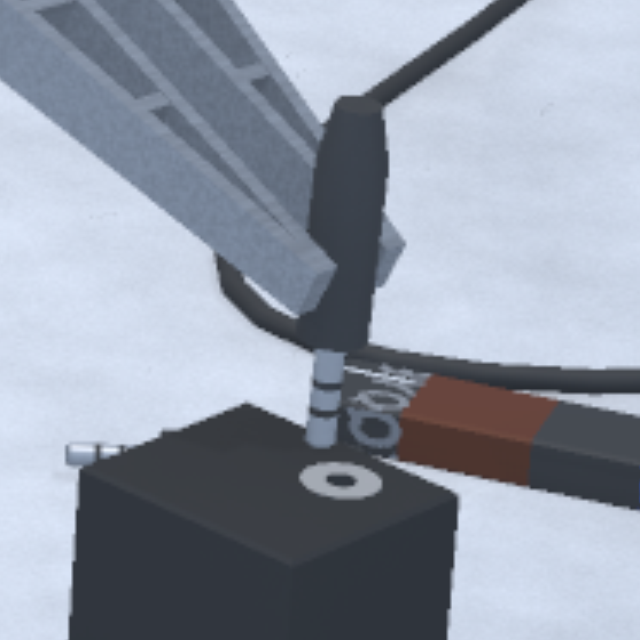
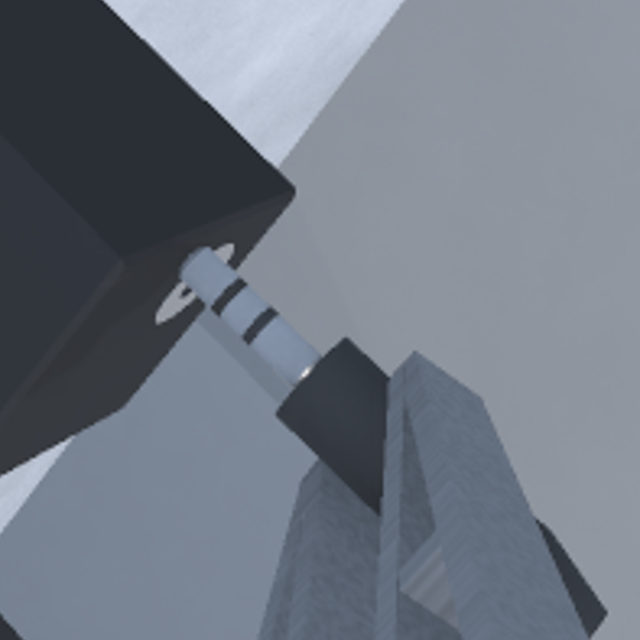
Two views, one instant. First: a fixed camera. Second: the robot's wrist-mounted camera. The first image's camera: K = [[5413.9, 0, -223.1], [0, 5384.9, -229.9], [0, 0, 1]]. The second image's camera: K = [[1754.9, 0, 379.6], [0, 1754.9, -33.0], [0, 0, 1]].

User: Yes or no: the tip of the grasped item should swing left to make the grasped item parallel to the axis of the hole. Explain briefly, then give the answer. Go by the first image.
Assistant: Tip at [319, 444]
30 mm back along its center line: [346, 211]
If it were straight, that would be at [338, 208]
The difference has a component of 8.4 px right
At about 8.7 px/mm, that's 8.4 / 8.7 = 1.0 mm
Its tail end leans asin(1.0 / 30) = 2° that way, so its tip points left
Answer: no
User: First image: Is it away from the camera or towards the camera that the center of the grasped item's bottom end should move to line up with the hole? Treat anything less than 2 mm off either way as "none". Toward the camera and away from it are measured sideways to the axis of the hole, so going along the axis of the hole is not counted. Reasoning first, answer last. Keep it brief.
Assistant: The first image: tip at [319, 444], hole at [341, 480]
The second image: tip at [190, 258], hole at [194, 282]
Let g be the gap along the axis, d the offset away from the first image's camera, and s the offset to the right in the first image
s ≈ -2.8 mm
In the first image it looks 4.0 mm out along the axis: 0.91 g + 0.42 d = 4.0
In the second image it looks -1.7 mm out along the axis: 0.98 g - 0.18 d + 0.08 s = -1.7
Solving: g = 0.2 mm, d = 9.1 mm
Answer: towards
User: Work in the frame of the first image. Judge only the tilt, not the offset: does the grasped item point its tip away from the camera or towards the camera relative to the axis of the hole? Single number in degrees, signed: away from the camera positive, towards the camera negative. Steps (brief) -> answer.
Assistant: If it were straight, the grasped item would be seen about 66° from end-on
It's seen about 64° from end-on
Its tail end leans 66 - 64 = 2° towards the camera, so its tip points away from the camera
Answer: 2
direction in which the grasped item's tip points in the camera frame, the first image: [-0.07, 0.94, 0.33]
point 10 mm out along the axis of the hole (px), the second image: [274, 363]
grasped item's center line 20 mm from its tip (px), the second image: [365, 427]
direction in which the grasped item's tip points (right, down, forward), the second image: [-0.73, -0.65, 0.21]
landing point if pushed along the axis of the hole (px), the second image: [188, 256]
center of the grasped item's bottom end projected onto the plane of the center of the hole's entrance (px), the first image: [319, 445]
